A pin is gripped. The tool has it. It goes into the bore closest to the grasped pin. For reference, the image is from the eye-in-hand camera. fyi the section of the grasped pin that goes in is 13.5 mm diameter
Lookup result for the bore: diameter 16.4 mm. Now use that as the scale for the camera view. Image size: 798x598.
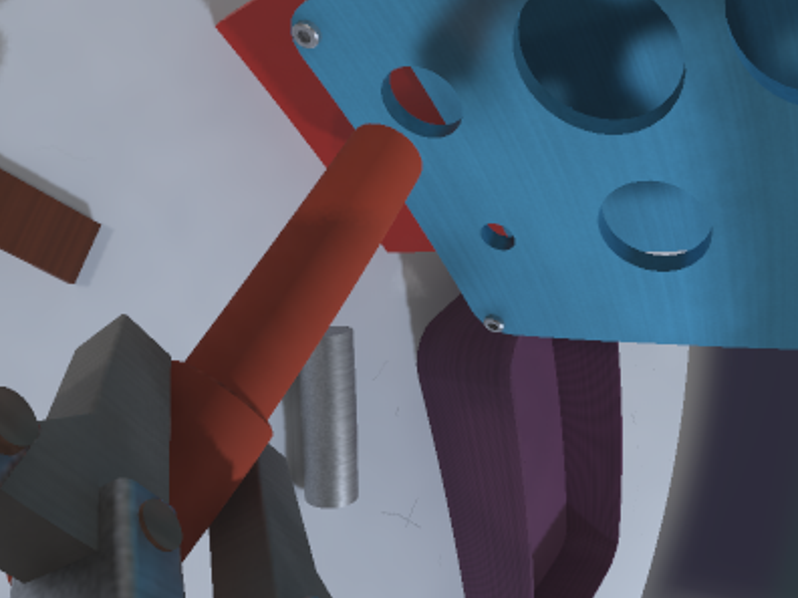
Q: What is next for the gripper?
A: It's lined up and straight, so guide it straight in.
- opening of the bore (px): [421, 103]
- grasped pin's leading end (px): [385, 155]
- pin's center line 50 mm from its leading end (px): [214, 406]
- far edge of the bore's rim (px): [405, 128]
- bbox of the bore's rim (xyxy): [381, 66, 462, 138]
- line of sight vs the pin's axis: 49.7 degrees
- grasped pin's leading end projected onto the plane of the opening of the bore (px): [418, 102]
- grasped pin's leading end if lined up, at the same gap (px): [388, 156]
